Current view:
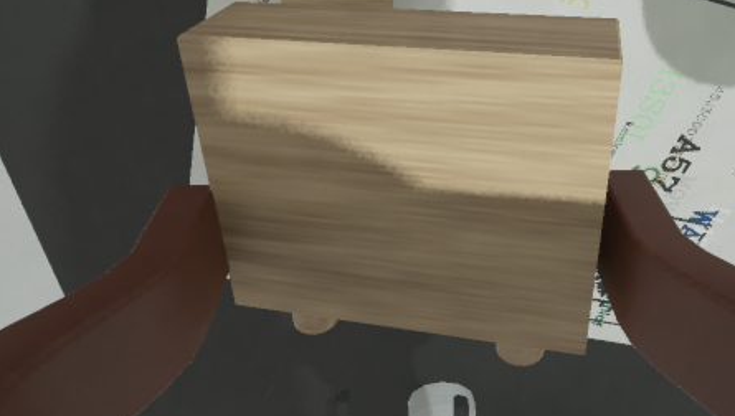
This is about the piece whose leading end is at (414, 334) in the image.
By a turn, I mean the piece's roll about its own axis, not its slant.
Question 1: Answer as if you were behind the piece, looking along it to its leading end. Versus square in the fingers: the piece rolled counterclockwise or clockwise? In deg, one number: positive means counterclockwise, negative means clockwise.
-14.3
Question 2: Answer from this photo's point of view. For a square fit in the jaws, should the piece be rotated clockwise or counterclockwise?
Counterclockwise
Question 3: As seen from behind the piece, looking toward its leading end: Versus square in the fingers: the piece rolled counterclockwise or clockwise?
Clockwise
